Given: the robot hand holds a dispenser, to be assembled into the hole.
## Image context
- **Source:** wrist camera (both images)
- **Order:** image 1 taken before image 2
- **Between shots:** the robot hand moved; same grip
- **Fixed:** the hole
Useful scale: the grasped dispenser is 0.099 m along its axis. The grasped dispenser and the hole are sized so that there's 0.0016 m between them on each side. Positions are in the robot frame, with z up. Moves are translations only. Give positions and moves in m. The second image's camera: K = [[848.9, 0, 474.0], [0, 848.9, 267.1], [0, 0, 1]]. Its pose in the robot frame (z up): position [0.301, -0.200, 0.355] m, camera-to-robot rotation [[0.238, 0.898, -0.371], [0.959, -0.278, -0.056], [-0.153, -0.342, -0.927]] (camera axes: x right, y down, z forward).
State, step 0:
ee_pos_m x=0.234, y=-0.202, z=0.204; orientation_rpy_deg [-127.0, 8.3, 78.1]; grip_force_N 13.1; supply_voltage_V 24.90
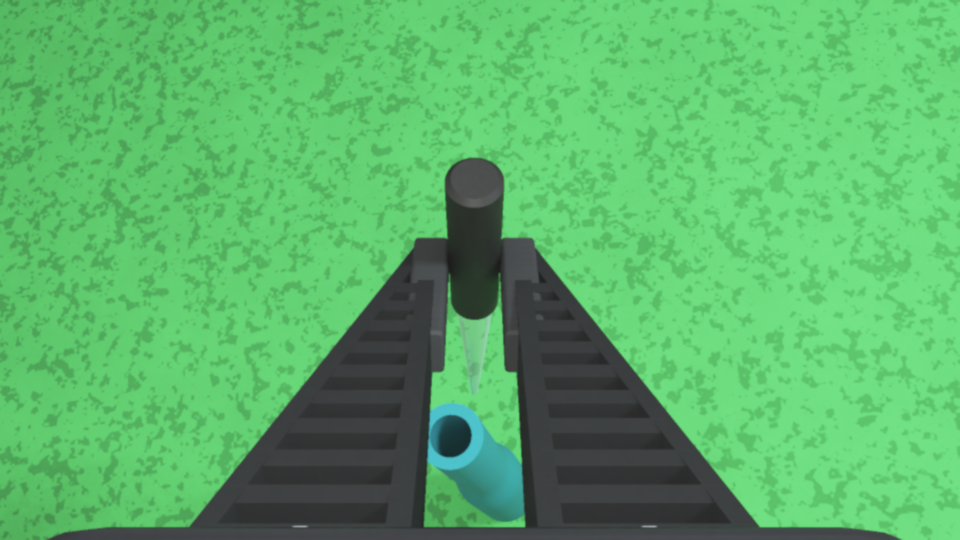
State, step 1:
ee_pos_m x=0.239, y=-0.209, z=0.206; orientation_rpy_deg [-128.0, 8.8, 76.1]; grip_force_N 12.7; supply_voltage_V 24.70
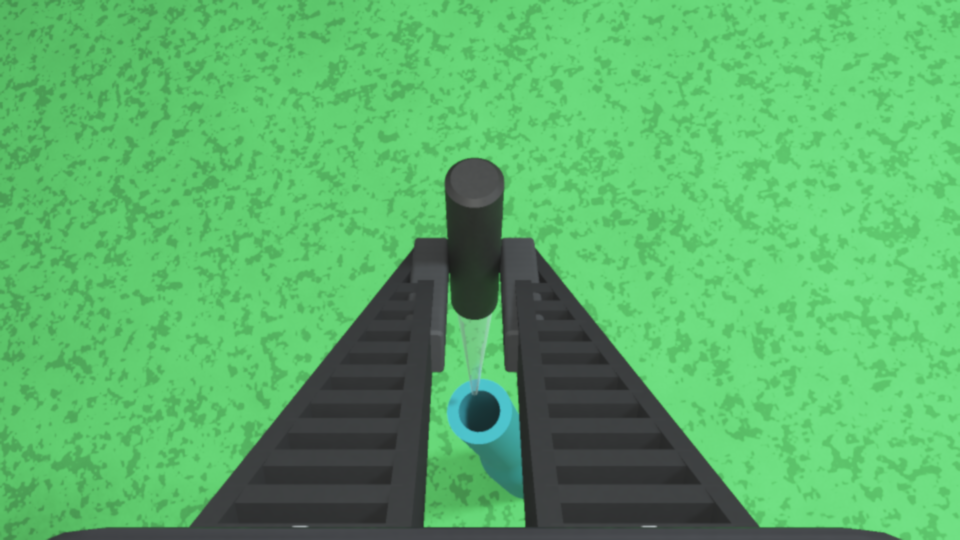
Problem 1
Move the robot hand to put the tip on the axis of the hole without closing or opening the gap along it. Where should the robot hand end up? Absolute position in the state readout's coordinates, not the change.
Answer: x=0.243, y=-0.210, z=0.206
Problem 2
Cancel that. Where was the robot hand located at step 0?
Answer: x=0.234, y=-0.202, z=0.204
